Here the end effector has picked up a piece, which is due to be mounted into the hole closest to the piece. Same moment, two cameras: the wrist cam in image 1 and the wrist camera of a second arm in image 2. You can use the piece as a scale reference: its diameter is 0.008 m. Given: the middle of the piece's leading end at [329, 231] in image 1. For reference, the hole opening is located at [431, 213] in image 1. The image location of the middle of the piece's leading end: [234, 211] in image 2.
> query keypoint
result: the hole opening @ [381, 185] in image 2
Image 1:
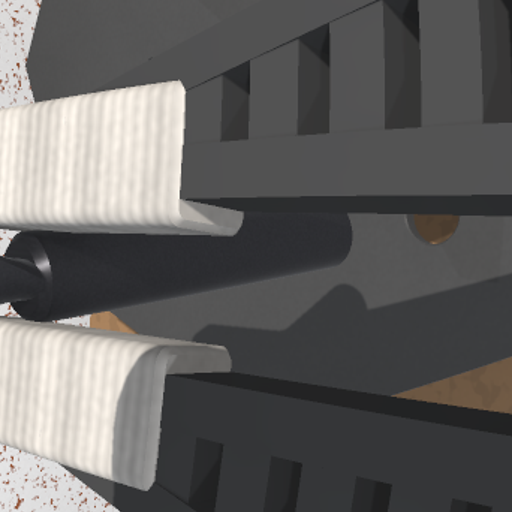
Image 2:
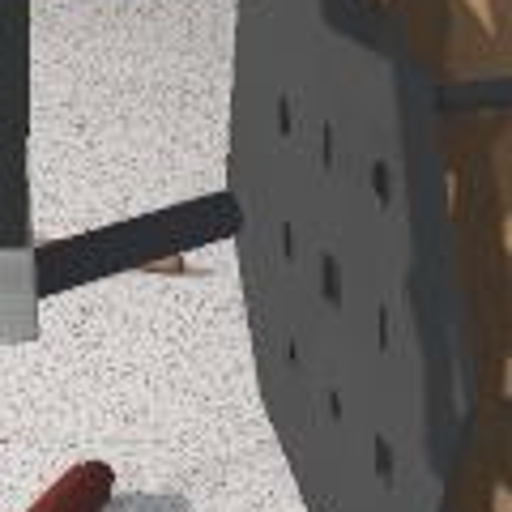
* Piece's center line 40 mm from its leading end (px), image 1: [20, 279]
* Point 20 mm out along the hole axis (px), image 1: [362, 203]
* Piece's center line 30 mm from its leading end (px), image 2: [63, 265]
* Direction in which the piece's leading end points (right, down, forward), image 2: [0.87, -0.34, 0.36]
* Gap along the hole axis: 28 mm
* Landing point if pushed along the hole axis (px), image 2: [389, 190]
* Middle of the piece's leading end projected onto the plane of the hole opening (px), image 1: [431, 240]
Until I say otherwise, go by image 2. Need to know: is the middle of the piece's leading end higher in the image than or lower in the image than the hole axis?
Lower
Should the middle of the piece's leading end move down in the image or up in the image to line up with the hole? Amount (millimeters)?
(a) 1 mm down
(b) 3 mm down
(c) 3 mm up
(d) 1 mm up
d
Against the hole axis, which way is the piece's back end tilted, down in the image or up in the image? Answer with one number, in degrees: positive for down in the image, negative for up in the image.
9.2
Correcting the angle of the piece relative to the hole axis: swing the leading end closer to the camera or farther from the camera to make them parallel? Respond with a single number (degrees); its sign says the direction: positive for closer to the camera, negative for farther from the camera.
5.3
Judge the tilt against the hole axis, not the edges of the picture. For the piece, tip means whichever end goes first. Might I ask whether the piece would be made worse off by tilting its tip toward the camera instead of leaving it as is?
No
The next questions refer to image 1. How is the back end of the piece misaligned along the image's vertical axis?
Tilted down
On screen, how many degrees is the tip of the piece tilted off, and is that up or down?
8.4°, up
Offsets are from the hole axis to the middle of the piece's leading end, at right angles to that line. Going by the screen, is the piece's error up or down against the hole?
The error is down on the screen.
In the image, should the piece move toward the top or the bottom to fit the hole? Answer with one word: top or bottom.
top
